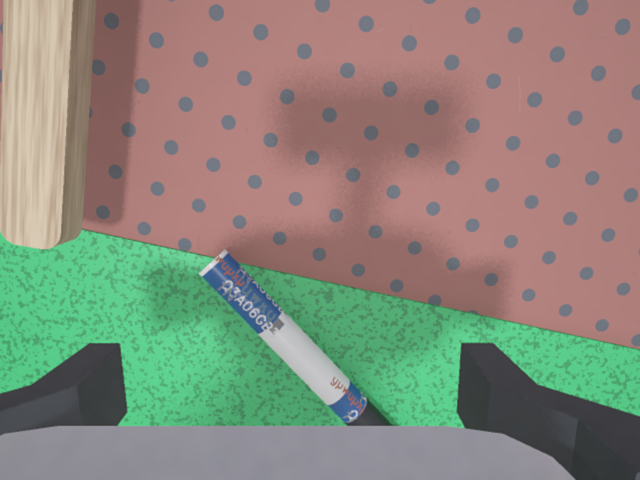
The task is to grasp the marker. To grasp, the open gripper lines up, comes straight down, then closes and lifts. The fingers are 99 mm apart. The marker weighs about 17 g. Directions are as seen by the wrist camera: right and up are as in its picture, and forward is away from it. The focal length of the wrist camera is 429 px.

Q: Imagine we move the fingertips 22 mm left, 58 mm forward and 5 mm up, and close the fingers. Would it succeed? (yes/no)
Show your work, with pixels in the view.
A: Open fingertips: (134, 324) and (363, 324)
Their height above the table: 24 mm
Way in: clear.
Between the pads: nothing. They close 8 mm short of it.
Answer: no
